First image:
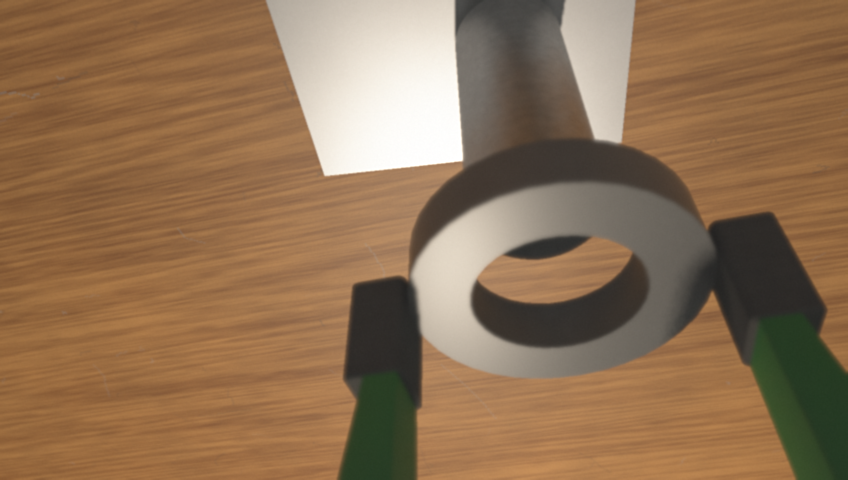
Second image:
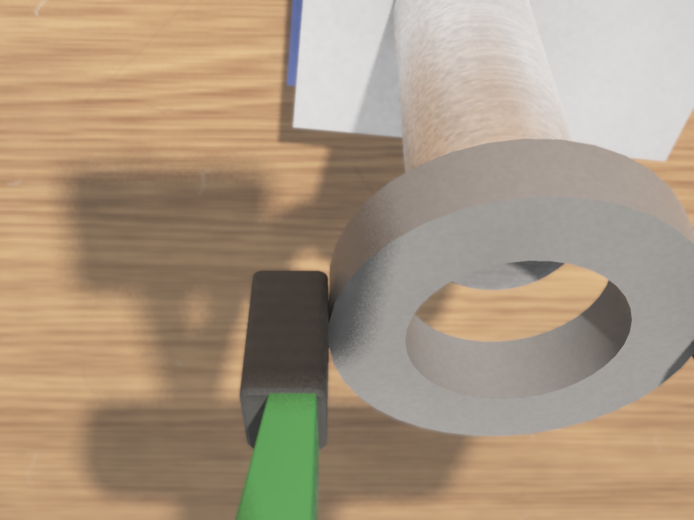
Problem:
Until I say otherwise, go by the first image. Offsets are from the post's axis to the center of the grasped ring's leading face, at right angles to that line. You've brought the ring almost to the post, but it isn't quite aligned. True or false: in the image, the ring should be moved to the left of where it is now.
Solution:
True
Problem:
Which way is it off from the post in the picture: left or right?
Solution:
Right
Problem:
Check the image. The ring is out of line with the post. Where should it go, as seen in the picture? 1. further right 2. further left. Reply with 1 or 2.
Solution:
2
